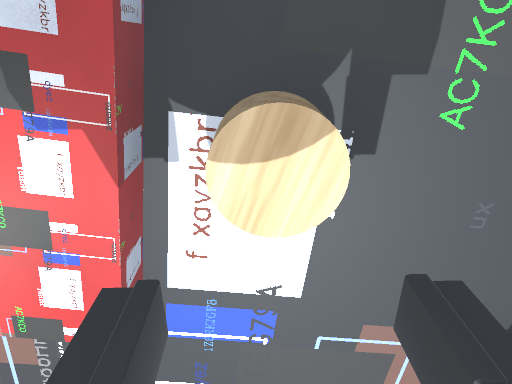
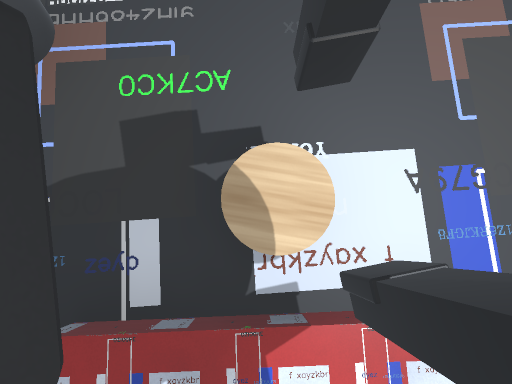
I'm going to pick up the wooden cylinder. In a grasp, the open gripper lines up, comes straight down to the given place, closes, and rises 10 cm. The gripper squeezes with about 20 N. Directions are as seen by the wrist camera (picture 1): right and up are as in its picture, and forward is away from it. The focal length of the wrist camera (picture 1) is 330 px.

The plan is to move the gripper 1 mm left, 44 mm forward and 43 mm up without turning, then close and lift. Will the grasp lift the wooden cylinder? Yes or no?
Yes
